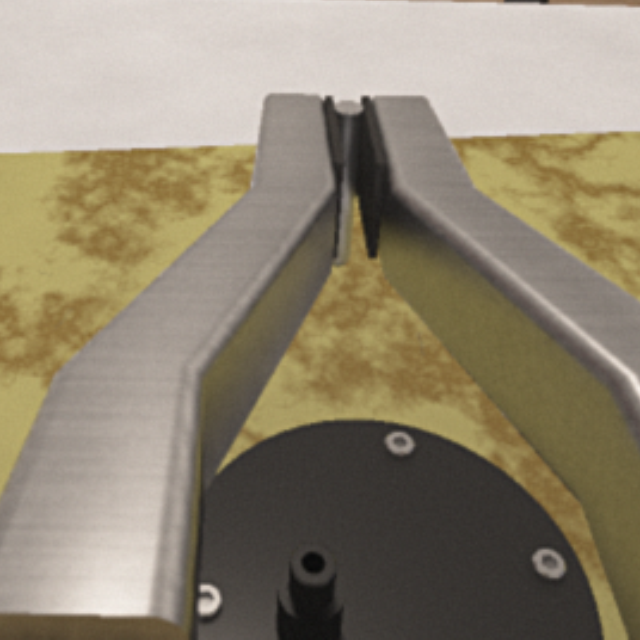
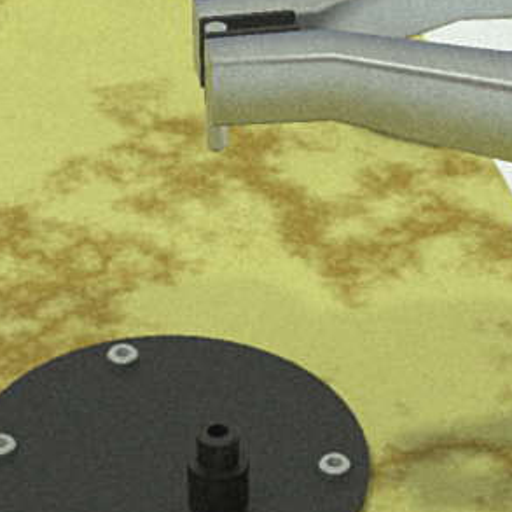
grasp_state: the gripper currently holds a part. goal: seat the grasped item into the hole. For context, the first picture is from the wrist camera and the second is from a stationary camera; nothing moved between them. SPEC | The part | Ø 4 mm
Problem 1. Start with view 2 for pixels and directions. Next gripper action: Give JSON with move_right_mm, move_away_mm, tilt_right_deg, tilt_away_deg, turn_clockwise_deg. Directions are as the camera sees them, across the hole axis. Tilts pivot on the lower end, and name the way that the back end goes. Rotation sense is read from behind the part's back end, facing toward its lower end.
{"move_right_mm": 0.0, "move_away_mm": 0.0, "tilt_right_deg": 0, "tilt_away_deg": 0, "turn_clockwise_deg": 0}
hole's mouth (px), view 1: (313, 562)
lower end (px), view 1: (336, 263)
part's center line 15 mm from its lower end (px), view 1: (342, 182)
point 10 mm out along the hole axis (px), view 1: (316, 527)
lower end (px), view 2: (216, 150)
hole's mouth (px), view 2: (217, 431)
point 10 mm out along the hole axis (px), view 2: (217, 393)
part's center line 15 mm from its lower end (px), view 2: (216, 84)
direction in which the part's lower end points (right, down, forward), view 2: [-0.01, 0.74, 0.68]
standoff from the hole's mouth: 71.0 mm
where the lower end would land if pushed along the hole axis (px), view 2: (217, 430)
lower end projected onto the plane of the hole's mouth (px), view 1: (313, 562)
